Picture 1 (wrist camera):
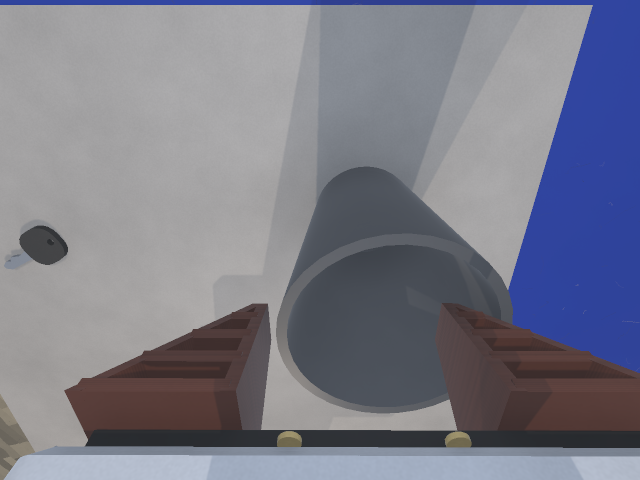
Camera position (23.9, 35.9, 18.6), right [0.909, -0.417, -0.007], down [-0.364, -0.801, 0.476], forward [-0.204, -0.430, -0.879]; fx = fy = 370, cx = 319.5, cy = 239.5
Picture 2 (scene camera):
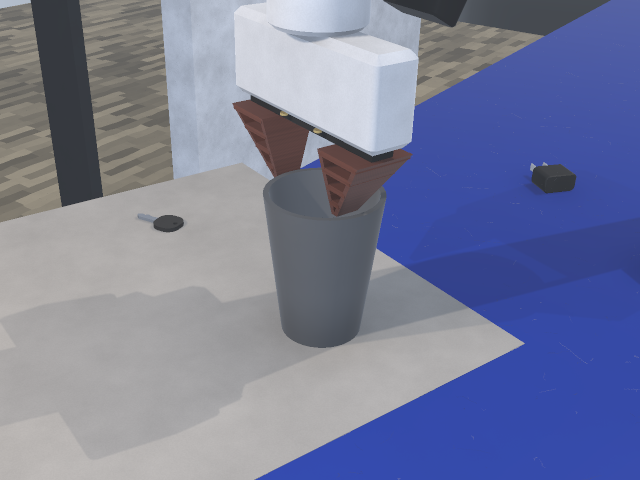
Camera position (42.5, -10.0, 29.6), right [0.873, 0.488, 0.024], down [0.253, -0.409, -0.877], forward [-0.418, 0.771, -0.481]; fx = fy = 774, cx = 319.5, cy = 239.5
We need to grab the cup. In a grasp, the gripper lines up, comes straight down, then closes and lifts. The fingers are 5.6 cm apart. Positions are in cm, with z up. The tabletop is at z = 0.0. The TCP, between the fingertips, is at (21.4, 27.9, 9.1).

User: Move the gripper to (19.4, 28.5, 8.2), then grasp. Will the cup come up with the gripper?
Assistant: Yes.
